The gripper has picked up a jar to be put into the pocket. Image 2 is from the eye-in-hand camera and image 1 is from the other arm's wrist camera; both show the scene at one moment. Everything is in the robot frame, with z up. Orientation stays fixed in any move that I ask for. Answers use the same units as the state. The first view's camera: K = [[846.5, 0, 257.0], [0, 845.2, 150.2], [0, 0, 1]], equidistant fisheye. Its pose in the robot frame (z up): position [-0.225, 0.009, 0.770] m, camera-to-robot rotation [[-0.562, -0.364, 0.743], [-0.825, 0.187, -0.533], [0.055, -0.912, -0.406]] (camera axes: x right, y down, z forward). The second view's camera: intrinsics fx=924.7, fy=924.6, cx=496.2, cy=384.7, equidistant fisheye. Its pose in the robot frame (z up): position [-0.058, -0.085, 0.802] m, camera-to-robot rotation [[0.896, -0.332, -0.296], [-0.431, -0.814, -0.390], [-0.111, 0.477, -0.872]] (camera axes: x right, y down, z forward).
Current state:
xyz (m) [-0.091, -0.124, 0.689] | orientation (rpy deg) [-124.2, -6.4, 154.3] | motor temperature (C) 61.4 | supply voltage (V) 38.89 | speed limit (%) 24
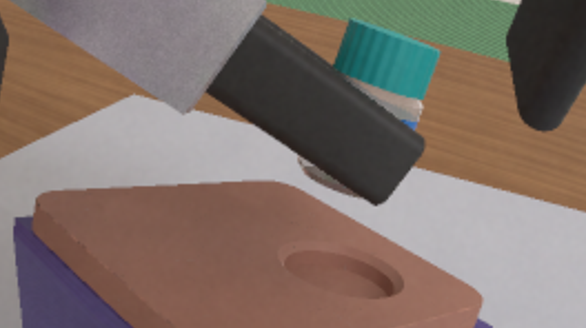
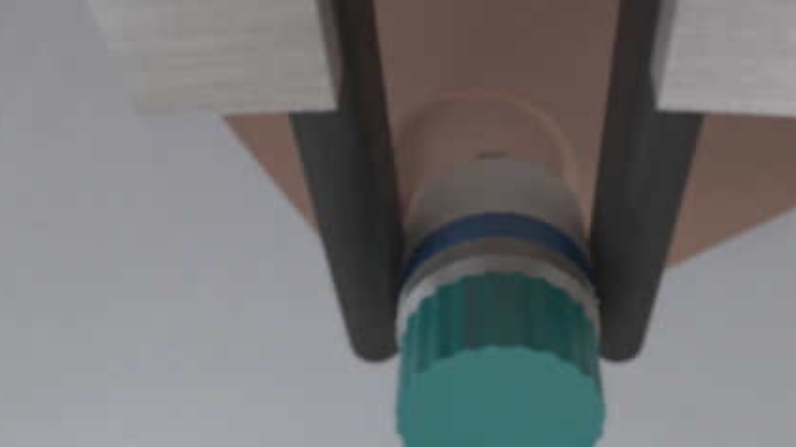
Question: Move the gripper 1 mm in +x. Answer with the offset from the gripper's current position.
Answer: [0.001, 0.000, 0.000]
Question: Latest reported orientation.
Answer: [-124.2, -6.4, 154.3]
